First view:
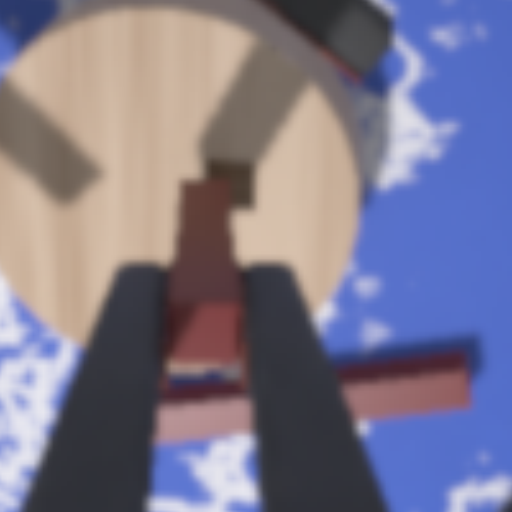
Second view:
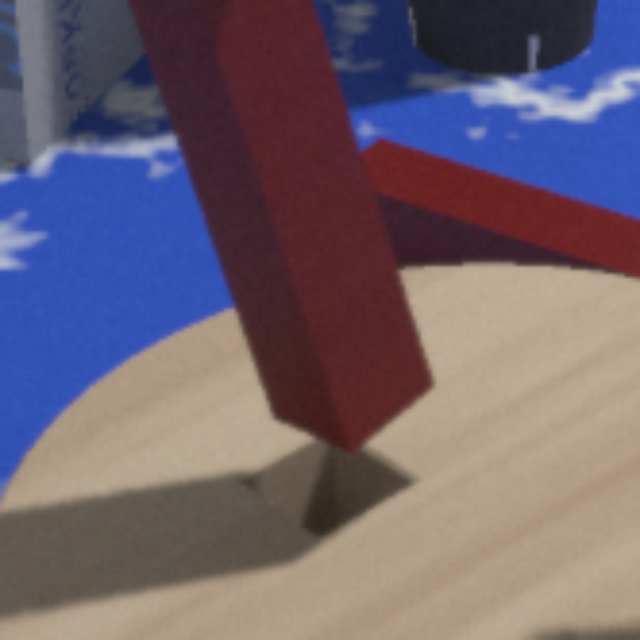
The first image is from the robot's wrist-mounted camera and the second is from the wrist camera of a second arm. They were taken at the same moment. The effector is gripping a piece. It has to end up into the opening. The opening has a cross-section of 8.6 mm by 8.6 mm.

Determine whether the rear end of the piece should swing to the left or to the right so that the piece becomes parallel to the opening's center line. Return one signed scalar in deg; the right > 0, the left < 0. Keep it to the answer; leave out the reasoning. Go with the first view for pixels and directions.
-5
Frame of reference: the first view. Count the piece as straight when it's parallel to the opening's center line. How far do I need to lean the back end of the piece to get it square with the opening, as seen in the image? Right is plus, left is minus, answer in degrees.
-5°
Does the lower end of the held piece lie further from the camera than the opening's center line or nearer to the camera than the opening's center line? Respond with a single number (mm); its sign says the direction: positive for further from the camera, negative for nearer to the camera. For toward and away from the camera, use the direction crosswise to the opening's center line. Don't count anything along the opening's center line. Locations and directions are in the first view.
1.2
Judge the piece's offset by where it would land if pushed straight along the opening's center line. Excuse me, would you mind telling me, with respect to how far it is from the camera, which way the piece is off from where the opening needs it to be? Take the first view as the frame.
Too far from the camera
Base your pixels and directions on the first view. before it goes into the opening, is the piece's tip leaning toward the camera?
no
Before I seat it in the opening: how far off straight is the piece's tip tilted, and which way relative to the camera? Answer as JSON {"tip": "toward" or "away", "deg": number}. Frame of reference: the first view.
{"tip": "away", "deg": 12}
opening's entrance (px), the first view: (229, 185)
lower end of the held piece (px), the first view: (204, 203)
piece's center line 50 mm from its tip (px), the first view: (204, 299)
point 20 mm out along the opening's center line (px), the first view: (211, 236)
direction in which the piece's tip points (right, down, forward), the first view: [0.00, -0.27, 0.96]
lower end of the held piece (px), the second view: (355, 406)
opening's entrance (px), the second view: (326, 478)
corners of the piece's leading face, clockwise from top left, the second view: (274, 423), (357, 357), (436, 389), (352, 458)
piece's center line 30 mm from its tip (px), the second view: (227, 23)
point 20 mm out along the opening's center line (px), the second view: (313, 227)
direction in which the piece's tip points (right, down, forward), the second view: [0.28, 0.88, 0.39]
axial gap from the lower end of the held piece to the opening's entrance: 7.2 mm
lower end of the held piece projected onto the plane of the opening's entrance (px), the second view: (359, 495)
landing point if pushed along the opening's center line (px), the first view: (211, 186)
